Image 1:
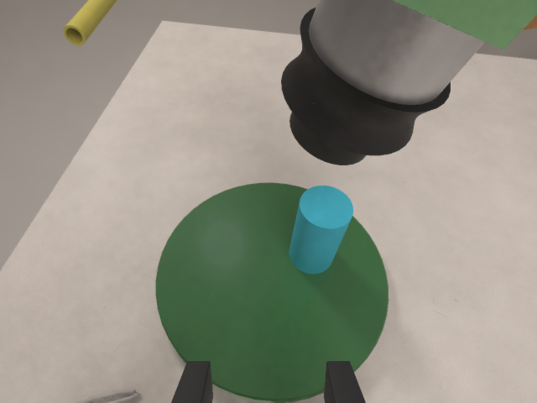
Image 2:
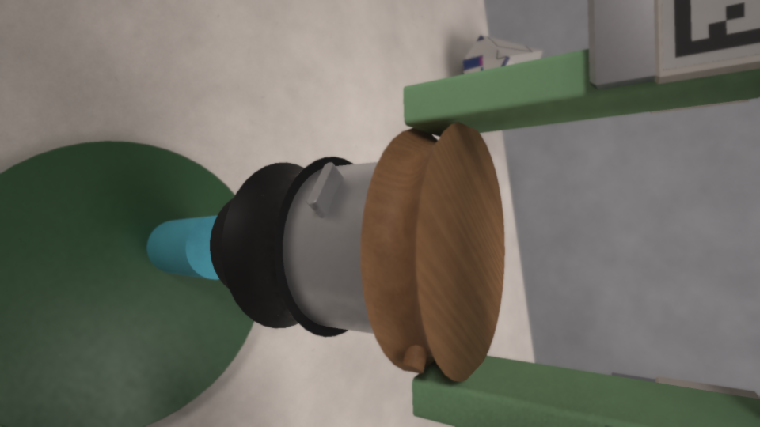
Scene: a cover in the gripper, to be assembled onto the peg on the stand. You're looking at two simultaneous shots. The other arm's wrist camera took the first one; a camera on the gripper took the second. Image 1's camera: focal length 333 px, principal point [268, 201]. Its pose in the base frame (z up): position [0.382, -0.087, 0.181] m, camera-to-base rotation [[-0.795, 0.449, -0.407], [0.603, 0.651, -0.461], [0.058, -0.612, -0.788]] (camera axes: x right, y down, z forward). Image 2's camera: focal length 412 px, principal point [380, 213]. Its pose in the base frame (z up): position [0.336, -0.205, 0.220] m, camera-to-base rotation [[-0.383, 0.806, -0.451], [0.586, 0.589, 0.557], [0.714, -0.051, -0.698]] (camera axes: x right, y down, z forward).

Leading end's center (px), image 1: [330, 131]
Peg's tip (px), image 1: [326, 205]
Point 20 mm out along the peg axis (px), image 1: [335, 178]
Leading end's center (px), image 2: [254, 243]
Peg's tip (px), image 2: [218, 247]
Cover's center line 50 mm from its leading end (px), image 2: [387, 246]
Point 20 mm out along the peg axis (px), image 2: [242, 247]
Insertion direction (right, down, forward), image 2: [-0.71, 0.05, 0.70]
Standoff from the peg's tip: 42.1 mm
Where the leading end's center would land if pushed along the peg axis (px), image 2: [200, 243]
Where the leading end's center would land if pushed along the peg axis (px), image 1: [312, 198]

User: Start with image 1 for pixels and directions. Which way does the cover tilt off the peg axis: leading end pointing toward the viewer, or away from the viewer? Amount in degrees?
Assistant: Away, 1 degree

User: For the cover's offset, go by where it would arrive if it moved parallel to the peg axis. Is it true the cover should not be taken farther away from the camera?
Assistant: Yes

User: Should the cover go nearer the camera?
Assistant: Yes

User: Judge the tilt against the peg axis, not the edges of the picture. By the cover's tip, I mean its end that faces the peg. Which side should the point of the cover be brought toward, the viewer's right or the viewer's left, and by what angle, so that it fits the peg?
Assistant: The viewer's right, 13°
